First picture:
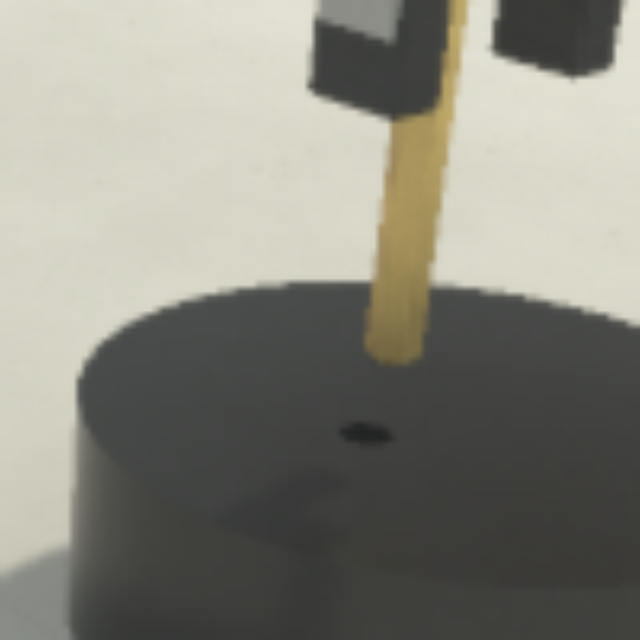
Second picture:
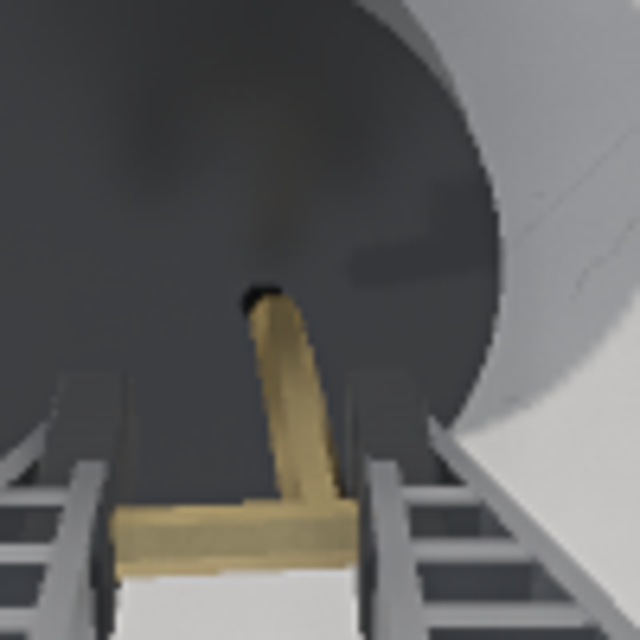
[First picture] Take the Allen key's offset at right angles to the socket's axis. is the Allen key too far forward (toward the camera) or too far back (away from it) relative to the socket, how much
too far forward, 2.9 mm

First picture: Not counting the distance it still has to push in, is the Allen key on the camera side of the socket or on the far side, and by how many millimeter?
On the camera side, 2.9 mm.

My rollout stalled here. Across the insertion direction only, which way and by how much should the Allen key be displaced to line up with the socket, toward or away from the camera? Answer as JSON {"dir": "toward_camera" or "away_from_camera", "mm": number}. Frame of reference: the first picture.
{"dir": "away_from_camera", "mm": 2.9}

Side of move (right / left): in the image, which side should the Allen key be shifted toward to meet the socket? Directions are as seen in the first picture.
Left

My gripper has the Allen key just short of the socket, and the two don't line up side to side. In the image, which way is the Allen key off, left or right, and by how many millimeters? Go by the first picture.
Right, 1.6 mm

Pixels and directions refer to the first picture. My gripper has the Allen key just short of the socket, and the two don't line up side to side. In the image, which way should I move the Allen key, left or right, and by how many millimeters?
Left, 1.6 mm

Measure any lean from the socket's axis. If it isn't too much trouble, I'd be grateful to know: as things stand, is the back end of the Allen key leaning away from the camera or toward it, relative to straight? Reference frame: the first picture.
Toward

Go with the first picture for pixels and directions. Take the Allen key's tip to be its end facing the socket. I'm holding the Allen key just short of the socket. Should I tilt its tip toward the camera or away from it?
Toward the camera.

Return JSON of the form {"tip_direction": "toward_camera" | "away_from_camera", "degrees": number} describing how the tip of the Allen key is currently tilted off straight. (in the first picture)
{"tip_direction": "away_from_camera", "degrees": 5}
